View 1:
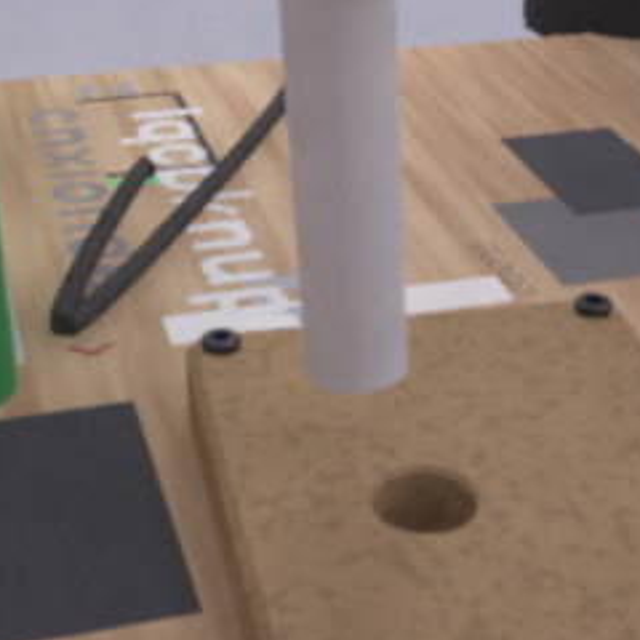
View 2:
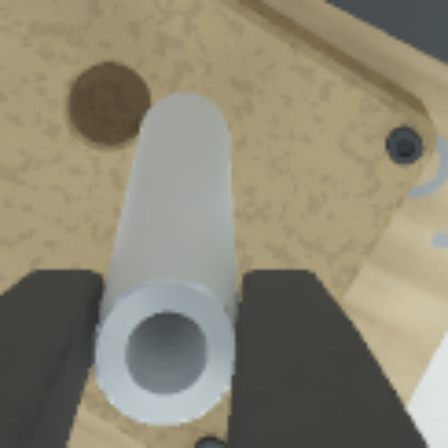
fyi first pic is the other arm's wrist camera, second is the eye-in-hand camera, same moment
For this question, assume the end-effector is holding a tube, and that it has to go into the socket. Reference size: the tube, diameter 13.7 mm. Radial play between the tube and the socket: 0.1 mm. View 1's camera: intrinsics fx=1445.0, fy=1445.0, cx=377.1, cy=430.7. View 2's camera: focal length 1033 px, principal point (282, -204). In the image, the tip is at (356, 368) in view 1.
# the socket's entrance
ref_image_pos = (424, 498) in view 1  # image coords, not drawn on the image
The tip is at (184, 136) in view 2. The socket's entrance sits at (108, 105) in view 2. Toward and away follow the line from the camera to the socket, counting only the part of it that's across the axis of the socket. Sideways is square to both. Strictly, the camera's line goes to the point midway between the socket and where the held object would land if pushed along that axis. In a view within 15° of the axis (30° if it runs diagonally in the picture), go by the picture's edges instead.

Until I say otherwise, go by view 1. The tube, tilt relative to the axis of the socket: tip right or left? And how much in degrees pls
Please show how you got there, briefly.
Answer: Tip at (356, 368)
30 mm back along its center line: (345, 152)
If it were straight, that would be at (360, 155)
The difference has a component of 15.4 px left
At about 8.2 px/mm, that's 15.4 / 8.2 = 1.9 mm
Its back end leans asin(1.9 / 30) = 4° that way, so its tip points right
Answer: right, 4 degrees

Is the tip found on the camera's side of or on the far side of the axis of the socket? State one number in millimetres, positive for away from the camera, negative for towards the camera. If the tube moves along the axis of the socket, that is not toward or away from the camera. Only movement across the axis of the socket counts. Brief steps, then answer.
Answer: View 1: tip at (356, 368), socket at (424, 498)
View 2: tip at (184, 136), socket at (108, 105)
Let g be the gap along the axis, d the offset away from view 1's camera, and s the offset to the right in view 1
s ≈ -9.6 mm
In view 1 it looks 16.7 mm out along the axis: 0.81 g + 0.58 d + 0.02 s = 16.7
In view 2 it looks 12.5 mm across the axis (right is positive): 0.95 d - 0.31 s = 12.5
Solving: g = 13.7 mm, d = 10.0 mm
Answer: 10.0
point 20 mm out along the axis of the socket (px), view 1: (431, 367)
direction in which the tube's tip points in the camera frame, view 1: [0.04, 0.86, 0.51]
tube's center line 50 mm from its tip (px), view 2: (172, 285)
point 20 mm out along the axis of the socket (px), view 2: (85, 145)
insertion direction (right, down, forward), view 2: [0.00, 0.00, 1.00]
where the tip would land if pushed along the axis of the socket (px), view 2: (192, 109)
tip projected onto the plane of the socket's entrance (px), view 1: (354, 453)
